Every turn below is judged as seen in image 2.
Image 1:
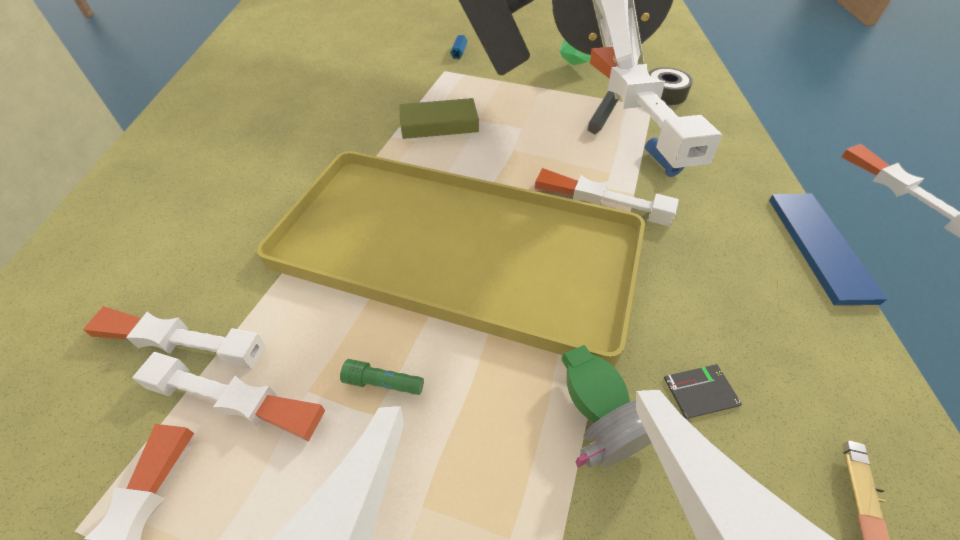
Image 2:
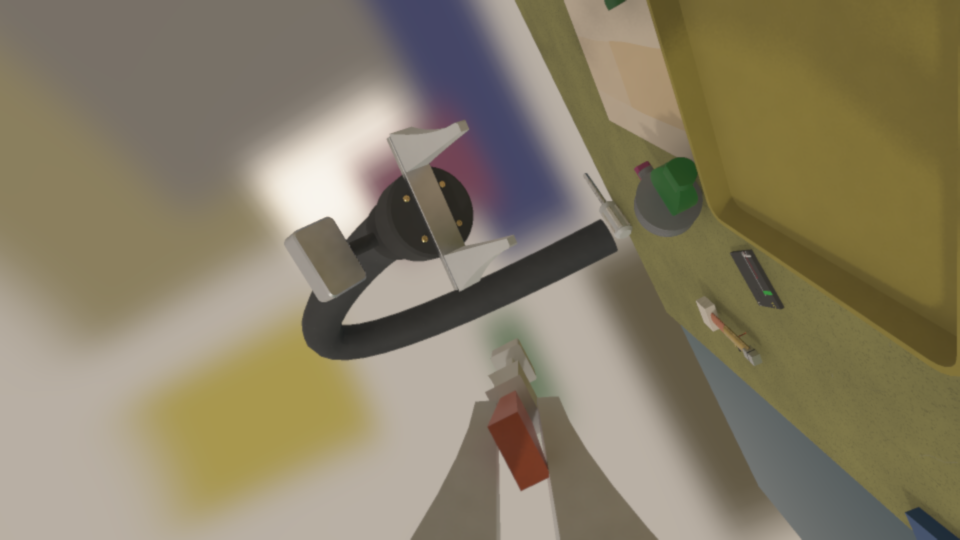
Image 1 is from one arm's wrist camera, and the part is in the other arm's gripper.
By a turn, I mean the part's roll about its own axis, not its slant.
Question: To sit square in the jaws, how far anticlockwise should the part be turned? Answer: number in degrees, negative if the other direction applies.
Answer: -23
